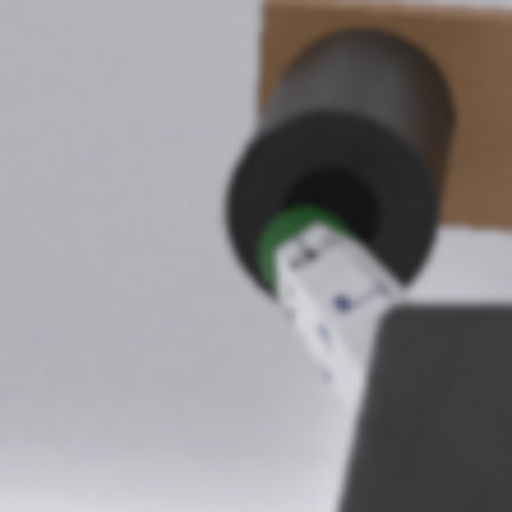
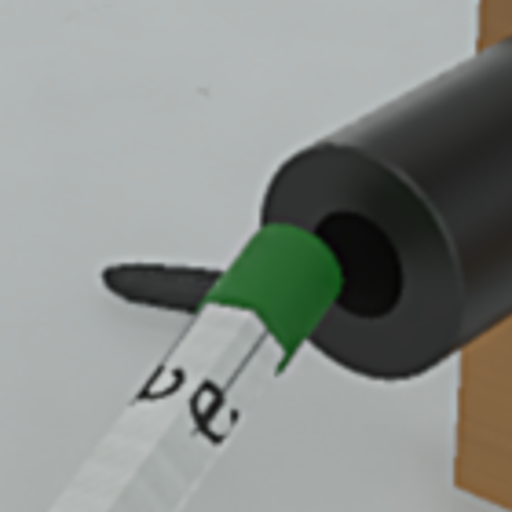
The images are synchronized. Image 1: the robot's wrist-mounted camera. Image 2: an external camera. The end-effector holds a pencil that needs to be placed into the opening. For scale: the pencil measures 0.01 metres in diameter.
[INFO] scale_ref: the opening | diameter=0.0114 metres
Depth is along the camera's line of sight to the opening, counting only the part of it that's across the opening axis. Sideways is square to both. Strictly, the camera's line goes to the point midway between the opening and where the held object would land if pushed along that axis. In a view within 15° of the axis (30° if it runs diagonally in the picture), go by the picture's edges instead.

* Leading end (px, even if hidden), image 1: (303, 251)
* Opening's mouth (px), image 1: (331, 215)
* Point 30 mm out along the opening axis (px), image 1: (299, 311)
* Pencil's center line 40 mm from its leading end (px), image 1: (358, 321)
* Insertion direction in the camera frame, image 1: [0.04, -0.15, 0.99]
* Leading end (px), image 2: (298, 259)
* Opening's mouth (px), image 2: (356, 264)
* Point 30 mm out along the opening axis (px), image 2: (158, 385)
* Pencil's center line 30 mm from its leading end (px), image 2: (150, 464)
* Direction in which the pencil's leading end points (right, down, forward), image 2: [0.48, -0.54, 0.69]
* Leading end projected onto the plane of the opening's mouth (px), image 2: (337, 236)
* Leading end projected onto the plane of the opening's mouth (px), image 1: (310, 233)
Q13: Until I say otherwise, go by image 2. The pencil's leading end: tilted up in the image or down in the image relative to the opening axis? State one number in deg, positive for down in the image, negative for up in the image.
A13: -17
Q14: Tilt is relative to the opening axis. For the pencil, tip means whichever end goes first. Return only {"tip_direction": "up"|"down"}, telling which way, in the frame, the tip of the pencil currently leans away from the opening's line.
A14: {"tip_direction": "up"}
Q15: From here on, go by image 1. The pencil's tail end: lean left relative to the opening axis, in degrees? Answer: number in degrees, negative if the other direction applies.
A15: -10
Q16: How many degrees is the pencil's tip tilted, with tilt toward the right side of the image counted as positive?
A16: -10°
